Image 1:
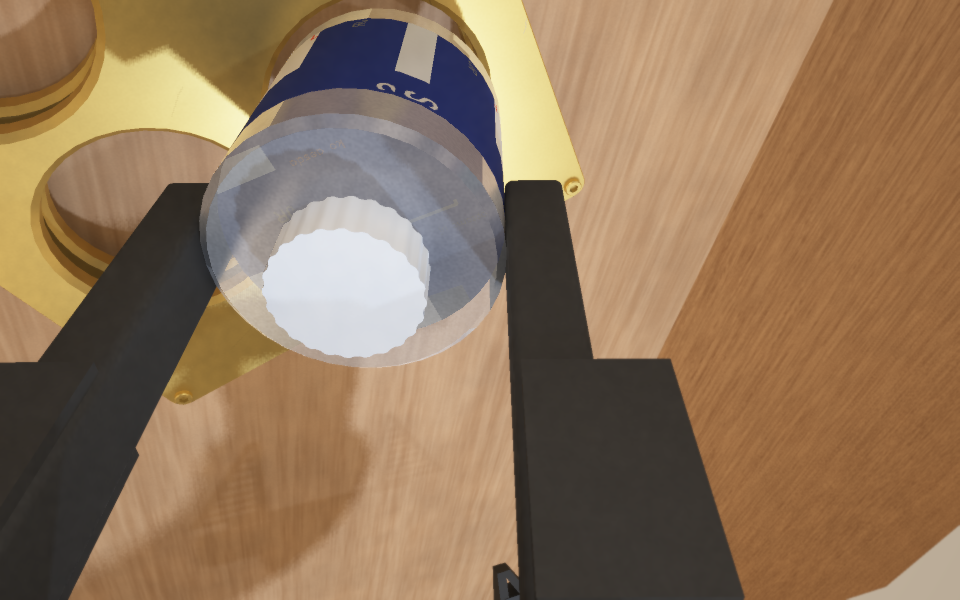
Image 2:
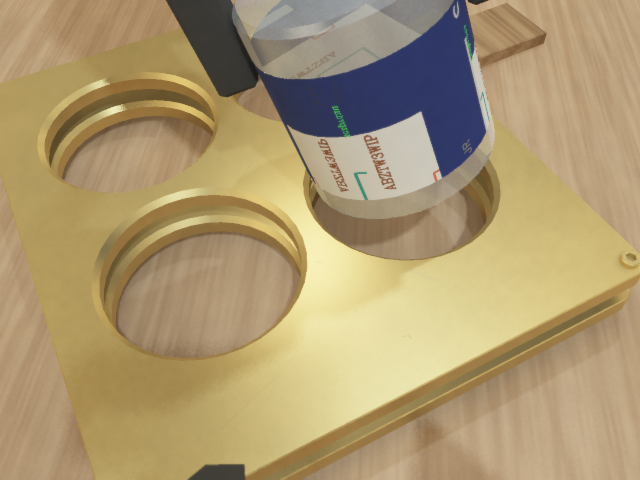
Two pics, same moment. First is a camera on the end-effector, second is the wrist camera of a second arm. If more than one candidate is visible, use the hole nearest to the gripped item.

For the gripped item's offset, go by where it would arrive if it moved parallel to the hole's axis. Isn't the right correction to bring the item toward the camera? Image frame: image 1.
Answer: No
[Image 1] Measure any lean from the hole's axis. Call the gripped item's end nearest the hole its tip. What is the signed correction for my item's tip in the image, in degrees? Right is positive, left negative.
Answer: -16°
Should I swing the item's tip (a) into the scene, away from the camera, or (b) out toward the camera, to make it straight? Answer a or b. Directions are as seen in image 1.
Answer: b
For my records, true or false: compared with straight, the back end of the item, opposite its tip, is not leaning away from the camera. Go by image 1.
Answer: True
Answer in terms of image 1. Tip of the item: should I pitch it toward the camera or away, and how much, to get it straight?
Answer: Toward, 12°
